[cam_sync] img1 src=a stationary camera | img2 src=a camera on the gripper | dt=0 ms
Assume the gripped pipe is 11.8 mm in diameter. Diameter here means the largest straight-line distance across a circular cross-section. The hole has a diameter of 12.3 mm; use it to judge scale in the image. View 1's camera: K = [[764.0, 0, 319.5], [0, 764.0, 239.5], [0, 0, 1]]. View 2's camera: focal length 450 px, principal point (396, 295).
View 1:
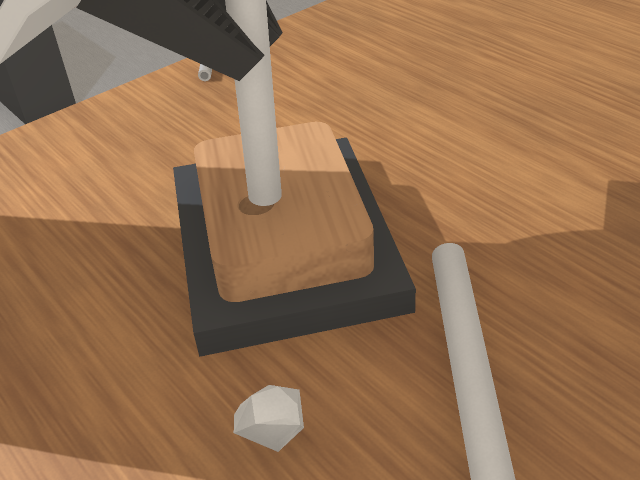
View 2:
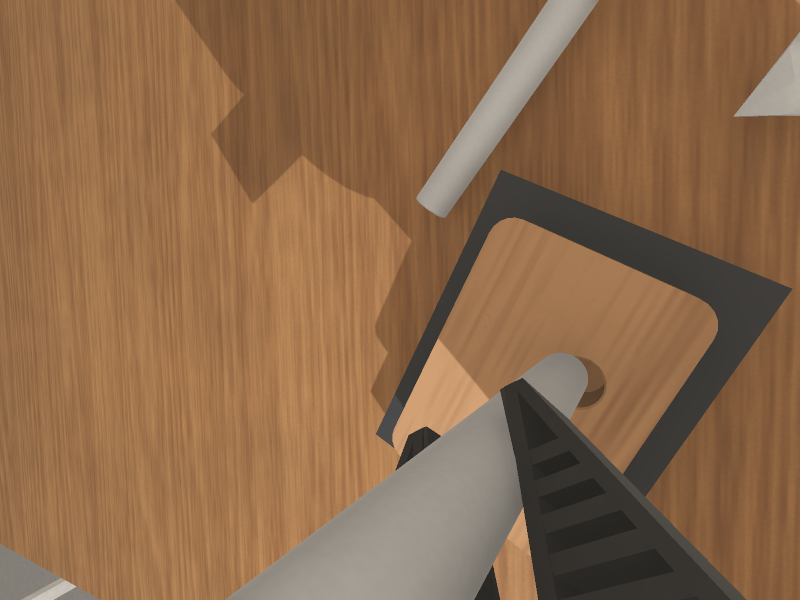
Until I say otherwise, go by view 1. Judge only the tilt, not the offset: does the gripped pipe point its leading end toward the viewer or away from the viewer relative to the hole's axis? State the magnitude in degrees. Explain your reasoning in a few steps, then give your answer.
Leading end at (265, 195)
50 mm back along its center line: (252, 69)
If it were straight, that would be at (247, 67)
The difference has a component of 2.2 px toward the viewer
At about 1.53 px/mm, that's 2.2 / 1.53 = 1.4 mm
Its rear end leans asin(1.4 / 50) = 2° that way, so its leading end points away from the viewer
Answer: 2° away
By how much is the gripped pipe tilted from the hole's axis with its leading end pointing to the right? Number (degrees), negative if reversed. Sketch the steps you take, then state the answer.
Leading end at (265, 195)
50 mm back along its center line: (252, 69)
If it were straight, that would be at (247, 67)
The difference has a component of 4.6 px to the right
At about 3.23 px/mm, that's 4.6 / 3.23 = 1.4 mm
Its rear end leans asin(1.4 / 50) = 2° that way, so its leading end points to the left
Answer: -2
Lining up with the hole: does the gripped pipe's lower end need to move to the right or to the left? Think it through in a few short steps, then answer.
Leading end at (265, 195), hole at (256, 203)
Gap along the axis ≈ 3.1 mm
Pushed straight in, it lands at (266, 202)
Its miss has a component of 10.1 px to the right
Scale that way ≈ 2.82 px/mm
Offset = 10.1 / 2.82 = 3.6 mm
Answer: Left
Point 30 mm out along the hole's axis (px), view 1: (245, 131)
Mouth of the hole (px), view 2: (576, 382)
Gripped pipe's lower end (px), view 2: (561, 376)
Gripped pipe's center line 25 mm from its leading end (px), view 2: (541, 400)
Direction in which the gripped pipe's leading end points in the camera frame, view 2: [0.48, -0.02, 0.88]
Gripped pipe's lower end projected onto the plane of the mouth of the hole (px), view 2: (563, 374)
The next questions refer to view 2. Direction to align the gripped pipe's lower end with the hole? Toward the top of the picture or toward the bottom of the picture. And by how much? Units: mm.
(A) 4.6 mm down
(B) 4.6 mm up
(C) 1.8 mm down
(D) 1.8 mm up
C
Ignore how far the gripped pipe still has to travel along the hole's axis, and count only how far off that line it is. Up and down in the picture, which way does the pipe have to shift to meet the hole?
Down
